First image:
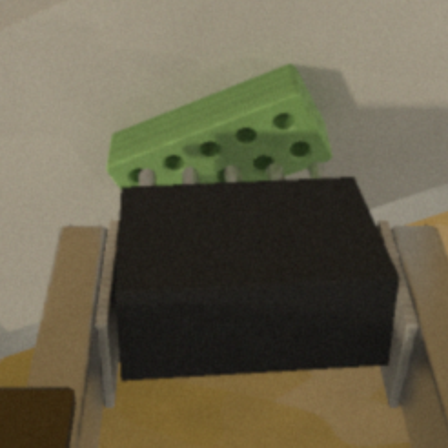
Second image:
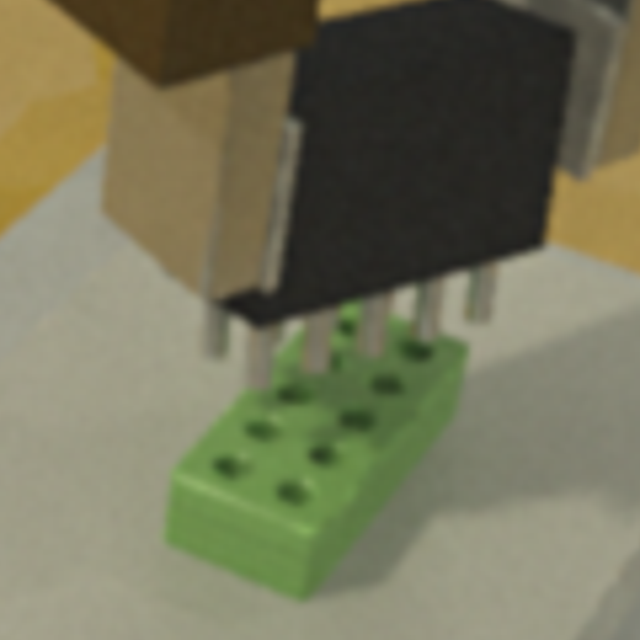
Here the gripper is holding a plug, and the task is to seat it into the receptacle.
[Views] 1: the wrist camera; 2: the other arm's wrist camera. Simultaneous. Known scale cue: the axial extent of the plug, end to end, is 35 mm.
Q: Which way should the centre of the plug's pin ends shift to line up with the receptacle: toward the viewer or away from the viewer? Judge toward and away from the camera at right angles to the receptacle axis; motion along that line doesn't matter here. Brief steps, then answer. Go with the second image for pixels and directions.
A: The second image: leading end at (347, 336), receptacle at (326, 404)
The first image: leading end at (232, 189), receptacle at (218, 164)
Let g be the gap along the axis, d the offset away from the second image's camera, and s the offset to the right in the second image
s ≈ 1.0 mm
In the second image it looks 8.0 mm out along the axis: 0.8 g + 0.6 d = 8.0
In the first image it looks 4.9 mm out along the axis: 0.68 g - 0.51 d + 0.53 s = 4.9
Solving: g = 8.2 mm, d = 2.4 mm
Final answer: Toward
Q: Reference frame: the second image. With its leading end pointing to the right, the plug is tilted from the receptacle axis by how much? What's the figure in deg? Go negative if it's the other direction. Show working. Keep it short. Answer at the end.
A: Leading end at (347, 336)
30 mm back along its center line: (374, 86)
If it were straight, that would be at (389, 108)
The difference has a component of 18.0 px to the left
At about 9.48 px/mm, that's 18.0 / 9.48 = 1.9 mm
Its back end leans asin(1.9 / 30) = 4° that way, so its leading end points to the right
Final answer: 4
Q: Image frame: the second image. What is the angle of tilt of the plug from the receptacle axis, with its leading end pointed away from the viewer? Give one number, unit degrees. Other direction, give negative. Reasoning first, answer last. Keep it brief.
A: If it were straight, the plug would be seen about 55° from end-on
It's seen about 64° from end-on
Its back end leans 64 - 55 = 9° away from the viewer, so its leading end points toward the viewer
Final answer: -9
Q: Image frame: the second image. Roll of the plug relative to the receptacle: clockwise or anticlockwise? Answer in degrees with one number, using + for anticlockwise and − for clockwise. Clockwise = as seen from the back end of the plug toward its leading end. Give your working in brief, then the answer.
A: Across its leading end, its midline runs from (224, 372) to (463, 302)
Matched to the receptacle, that would run from (281, 397) to (408, 281)
So it's rolled about 26° clockwise
Final answer: -26
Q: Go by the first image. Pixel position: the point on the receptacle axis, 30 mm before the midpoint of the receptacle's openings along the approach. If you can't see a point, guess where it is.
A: (222, 288)
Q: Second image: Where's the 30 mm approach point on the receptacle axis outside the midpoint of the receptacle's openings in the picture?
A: (366, 184)
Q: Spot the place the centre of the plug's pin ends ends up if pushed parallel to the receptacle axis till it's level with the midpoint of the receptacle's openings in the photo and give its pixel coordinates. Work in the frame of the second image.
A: (336, 393)
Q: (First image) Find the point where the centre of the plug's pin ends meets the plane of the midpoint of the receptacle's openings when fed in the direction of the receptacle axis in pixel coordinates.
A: (230, 160)
